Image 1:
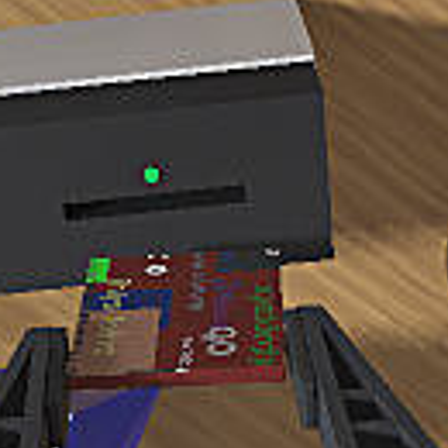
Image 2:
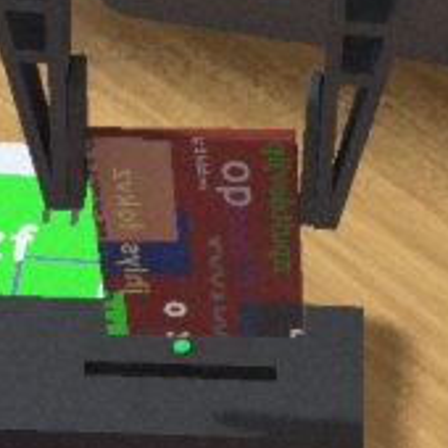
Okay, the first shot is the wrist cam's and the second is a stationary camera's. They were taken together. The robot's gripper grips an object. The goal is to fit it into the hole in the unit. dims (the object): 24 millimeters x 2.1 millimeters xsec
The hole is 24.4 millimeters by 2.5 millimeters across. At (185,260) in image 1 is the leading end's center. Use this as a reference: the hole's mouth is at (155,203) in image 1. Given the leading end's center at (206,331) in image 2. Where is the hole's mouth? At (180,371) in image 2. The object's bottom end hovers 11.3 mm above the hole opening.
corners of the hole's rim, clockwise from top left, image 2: (85,360), (277,367), (276,381), (83,374)
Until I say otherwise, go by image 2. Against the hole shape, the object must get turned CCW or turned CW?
CCW
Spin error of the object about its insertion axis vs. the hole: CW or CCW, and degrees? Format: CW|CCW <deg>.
CW 2
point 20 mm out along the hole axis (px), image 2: (179,257)
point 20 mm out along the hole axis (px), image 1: (155,263)
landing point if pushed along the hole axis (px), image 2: (206,394)
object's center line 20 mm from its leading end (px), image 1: (179,330)
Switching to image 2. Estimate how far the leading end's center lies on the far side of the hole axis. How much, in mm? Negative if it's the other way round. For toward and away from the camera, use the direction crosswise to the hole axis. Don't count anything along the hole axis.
-4.0
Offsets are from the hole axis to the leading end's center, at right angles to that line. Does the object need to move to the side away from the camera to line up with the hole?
Yes
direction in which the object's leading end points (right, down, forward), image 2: [0.03, 0.65, 0.76]
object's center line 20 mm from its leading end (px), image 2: (196,210)
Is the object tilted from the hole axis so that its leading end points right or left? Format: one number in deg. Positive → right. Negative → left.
3
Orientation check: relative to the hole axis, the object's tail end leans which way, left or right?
left
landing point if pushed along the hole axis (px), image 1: (183,227)
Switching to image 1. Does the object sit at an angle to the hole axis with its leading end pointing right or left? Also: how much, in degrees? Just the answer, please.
3 deg right
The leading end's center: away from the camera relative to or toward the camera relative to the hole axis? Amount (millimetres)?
3.6 mm away
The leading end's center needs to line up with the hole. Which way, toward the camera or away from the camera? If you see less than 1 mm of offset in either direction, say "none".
toward
